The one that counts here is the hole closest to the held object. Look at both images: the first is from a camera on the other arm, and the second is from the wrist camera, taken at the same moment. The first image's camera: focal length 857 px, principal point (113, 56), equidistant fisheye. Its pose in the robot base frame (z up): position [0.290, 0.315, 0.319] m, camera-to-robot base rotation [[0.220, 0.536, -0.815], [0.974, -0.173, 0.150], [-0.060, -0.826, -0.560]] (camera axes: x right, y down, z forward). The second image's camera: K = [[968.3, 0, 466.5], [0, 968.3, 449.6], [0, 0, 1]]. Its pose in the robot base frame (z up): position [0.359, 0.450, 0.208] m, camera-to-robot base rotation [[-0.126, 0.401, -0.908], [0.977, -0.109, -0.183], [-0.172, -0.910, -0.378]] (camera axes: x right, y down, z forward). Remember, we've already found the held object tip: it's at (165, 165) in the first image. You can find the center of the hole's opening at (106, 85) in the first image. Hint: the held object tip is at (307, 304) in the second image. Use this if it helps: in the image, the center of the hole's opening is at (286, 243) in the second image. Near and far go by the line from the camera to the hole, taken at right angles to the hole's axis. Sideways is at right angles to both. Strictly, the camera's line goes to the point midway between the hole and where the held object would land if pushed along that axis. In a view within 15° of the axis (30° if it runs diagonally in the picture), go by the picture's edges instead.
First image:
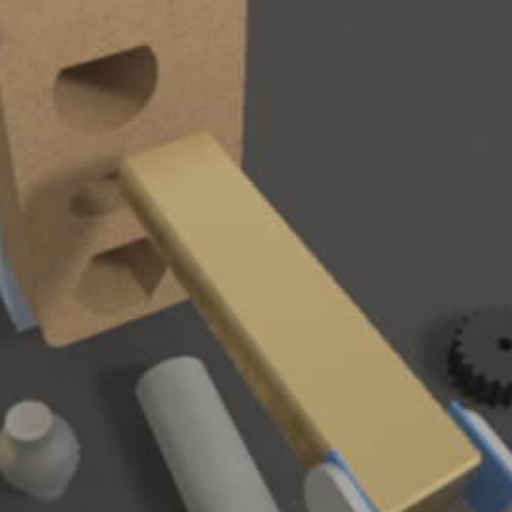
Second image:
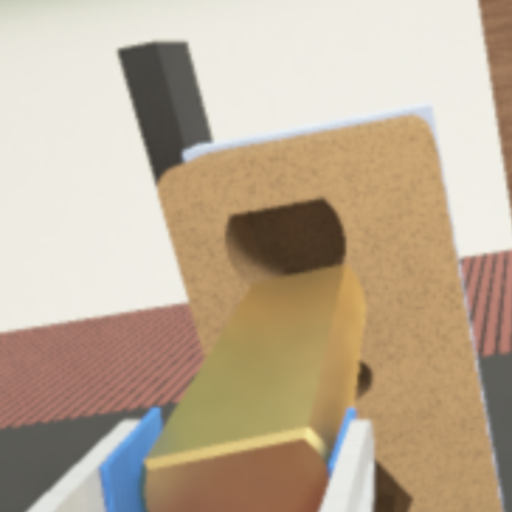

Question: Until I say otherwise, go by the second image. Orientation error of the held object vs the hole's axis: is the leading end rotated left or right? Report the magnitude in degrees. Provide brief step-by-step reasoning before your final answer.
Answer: Leading end at (307, 304)
50 mm back along its center line: (289, 357)
If it were straight, that would be at (287, 355)
The difference has a component of 1.7 px right
At about 4.41 px/mm, that's 1.7 / 4.41 = 0.4 mm
Its back end leans asin(0.4 / 50) = 0° that way
Answer: 0°

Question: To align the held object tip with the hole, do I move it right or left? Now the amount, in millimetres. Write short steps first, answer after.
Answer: Leading end at (307, 304), hole at (286, 243)
Gap along the axis ≈ 27.8 mm
Pushed straight in, it lands at (316, 282)
Its miss has a component of 27.5 px right
Scale that way ≈ 3.36 px/mm
Offset = 27.5 / 3.36 = 8.2 mm
Answer: left, 8.2 mm

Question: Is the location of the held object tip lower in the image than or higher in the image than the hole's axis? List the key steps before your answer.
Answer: Leading end at (307, 304), hole at (286, 243)
Gap along the axis ≈ 27.8 mm
Pushed straight in, it lands at (316, 282)
Its miss has a component of 40.0 px down in the image
Scale that way ≈ 3.34 px/mm
Offset = 40.0 / 3.34 = 12.0 mm
Answer: lower

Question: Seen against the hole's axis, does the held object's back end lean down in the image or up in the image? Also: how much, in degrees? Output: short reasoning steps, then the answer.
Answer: Leading end at (307, 304)
50 mm back along its center line: (289, 357)
If it were straight, that would be at (287, 355)
The difference has a component of 2.3 px down in the image
At about 4.23 px/mm, that's 2.3 / 4.23 = 0.5 mm
Its back end leans asin(0.5 / 50) = 1° that way, so its leading end points up in the image
Answer: down, 1°
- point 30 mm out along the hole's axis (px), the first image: (148, 141)
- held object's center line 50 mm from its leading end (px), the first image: (252, 279)
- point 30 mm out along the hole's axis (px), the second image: (273, 262)
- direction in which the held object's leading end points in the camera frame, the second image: [-0.07, -0.38, 0.92]
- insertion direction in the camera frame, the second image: [-0.06, -0.37, 0.93]
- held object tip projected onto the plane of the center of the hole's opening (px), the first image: (126, 114)
